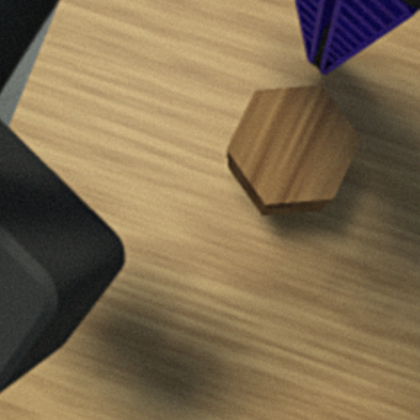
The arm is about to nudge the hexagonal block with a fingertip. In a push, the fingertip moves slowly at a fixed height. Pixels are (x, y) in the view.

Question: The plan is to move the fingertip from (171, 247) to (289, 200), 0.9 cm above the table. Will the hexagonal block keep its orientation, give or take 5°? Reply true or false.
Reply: false
